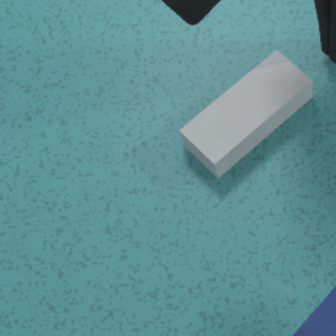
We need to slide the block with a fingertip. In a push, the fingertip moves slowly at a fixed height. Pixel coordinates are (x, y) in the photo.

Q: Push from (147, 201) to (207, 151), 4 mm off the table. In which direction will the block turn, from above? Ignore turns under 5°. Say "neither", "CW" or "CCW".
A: neither
